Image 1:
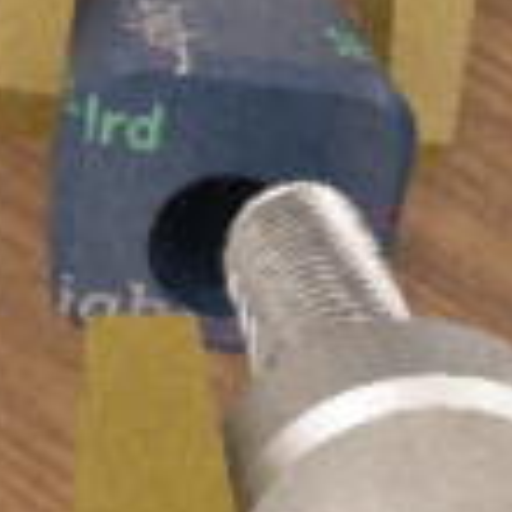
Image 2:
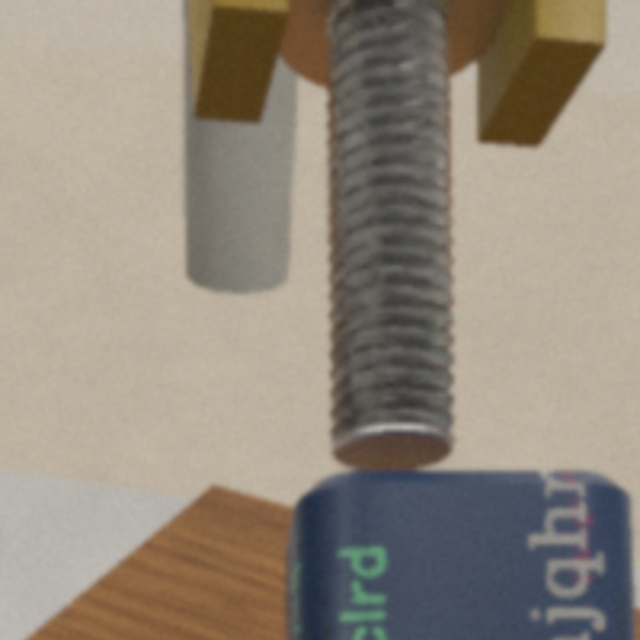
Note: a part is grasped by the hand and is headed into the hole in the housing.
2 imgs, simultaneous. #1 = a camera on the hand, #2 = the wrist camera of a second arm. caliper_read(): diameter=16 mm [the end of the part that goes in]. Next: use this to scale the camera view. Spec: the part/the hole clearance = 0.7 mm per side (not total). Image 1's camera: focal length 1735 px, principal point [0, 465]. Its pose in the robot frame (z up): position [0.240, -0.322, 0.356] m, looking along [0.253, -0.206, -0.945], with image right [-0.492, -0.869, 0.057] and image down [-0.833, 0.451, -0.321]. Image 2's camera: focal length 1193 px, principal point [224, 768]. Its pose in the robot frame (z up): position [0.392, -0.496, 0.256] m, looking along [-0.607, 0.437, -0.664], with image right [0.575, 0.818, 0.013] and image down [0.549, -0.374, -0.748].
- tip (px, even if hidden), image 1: [296, 249]
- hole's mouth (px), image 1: [223, 247]
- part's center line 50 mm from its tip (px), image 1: [375, 455]
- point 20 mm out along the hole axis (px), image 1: [241, 315]
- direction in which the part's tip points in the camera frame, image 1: [0.02, -0.45, 0.89]
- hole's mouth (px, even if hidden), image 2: [442, 519]
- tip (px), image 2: [392, 453]
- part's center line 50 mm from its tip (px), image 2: [388, 73]
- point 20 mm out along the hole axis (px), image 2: [440, 368]
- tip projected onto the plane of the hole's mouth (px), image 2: [393, 511]
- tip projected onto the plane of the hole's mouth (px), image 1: [287, 226]

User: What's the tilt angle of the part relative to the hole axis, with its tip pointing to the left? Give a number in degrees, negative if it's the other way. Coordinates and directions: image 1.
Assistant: 0
